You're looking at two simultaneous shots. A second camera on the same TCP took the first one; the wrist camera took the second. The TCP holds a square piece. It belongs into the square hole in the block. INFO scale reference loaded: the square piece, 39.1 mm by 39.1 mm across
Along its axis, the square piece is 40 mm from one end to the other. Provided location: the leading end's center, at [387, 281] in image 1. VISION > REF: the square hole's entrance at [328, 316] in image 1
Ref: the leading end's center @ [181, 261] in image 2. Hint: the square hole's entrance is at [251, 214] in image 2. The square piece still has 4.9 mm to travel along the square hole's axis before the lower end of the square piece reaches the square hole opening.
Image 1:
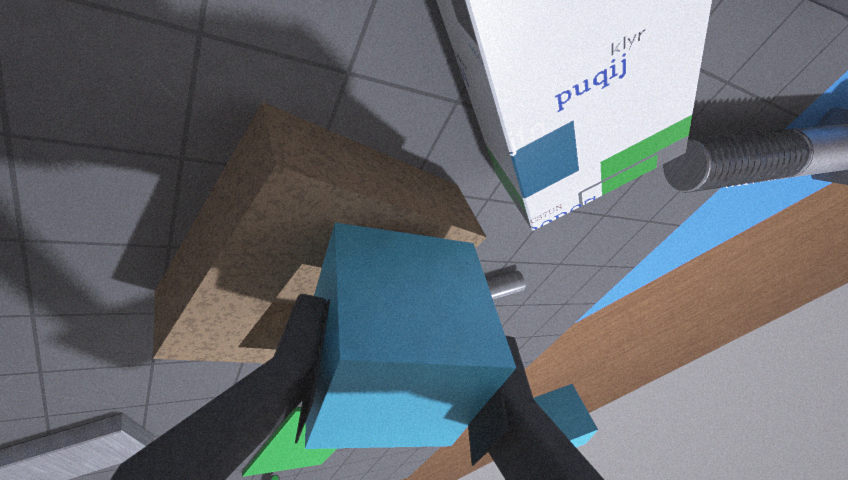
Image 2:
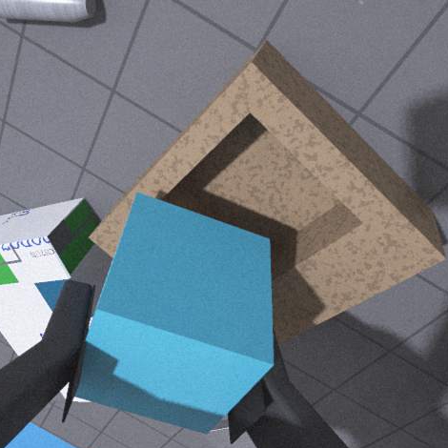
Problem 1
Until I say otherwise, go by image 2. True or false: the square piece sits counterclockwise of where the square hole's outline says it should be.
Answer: True.
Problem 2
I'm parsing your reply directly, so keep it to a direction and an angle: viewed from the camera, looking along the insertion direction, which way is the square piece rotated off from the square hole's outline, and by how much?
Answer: counterclockwise 19°
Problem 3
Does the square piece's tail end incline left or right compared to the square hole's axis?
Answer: right
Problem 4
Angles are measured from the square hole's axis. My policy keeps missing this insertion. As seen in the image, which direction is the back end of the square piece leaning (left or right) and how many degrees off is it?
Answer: Right, 11 degrees
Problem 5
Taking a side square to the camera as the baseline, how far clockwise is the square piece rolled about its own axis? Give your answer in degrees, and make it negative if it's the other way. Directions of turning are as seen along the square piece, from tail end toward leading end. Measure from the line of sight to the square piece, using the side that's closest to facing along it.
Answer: +12
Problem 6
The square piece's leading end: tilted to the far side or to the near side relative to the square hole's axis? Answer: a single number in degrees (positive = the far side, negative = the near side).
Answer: -4
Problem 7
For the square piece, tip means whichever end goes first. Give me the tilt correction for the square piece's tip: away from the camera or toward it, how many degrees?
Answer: Away from the camera, 4°
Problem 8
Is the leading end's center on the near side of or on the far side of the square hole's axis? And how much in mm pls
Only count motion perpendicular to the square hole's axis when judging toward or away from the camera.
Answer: far side, 21.7 mm
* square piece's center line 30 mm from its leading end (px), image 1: [400, 373]
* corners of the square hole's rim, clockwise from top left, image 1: [302, 264], [415, 286], [348, 354], [237, 347]
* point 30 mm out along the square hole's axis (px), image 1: [350, 405]
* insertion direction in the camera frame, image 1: [-0.33, -0.73, 0.60]
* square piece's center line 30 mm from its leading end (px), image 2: [166, 345]
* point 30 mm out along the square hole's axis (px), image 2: [228, 284]
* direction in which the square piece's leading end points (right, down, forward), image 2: [0.12, -0.65, 0.75]
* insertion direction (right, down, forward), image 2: [0.29, -0.55, 0.79]
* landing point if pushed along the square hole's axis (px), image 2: [186, 251]
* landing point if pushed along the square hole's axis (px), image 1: [382, 268]
